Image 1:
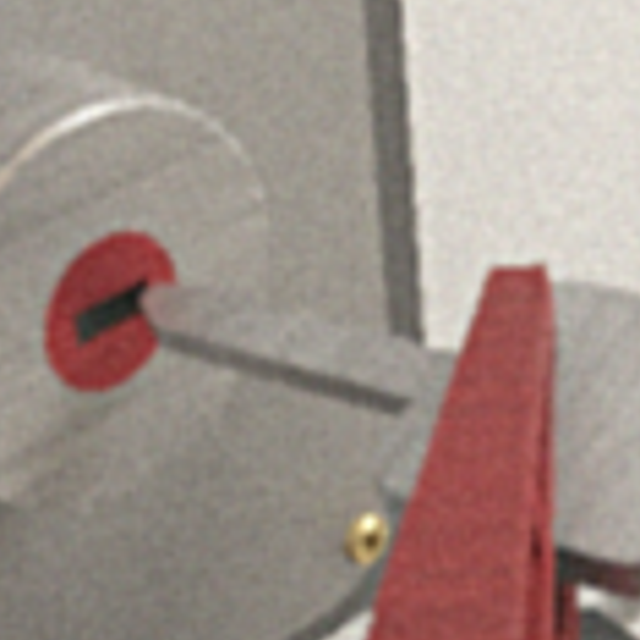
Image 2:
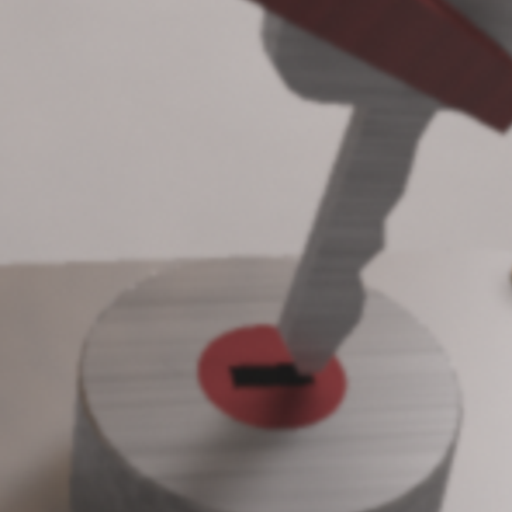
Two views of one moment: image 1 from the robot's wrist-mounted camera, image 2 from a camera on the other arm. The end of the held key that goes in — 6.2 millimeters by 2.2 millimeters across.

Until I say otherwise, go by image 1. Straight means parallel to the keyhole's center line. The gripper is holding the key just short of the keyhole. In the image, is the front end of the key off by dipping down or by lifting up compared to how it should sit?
down

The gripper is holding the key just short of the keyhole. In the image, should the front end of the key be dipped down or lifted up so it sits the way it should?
up

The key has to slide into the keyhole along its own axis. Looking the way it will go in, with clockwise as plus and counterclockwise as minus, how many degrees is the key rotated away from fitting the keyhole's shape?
-8°

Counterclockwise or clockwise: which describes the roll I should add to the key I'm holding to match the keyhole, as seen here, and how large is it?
Clockwise, 8°.

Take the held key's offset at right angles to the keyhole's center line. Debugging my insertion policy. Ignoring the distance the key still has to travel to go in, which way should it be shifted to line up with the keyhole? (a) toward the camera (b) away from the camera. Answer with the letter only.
a

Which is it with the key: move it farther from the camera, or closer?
Move it closer to the camera, 2.0 mm.

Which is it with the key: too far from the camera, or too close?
Too far from the camera, 2.0 mm.

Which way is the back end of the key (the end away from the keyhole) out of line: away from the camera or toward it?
Away from the camera

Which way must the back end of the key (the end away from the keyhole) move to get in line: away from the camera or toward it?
Toward it

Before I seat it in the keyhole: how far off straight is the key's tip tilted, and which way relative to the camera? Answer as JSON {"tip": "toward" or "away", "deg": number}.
{"tip": "toward", "deg": 6}

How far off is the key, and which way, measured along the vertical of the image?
1.7 mm toward the top
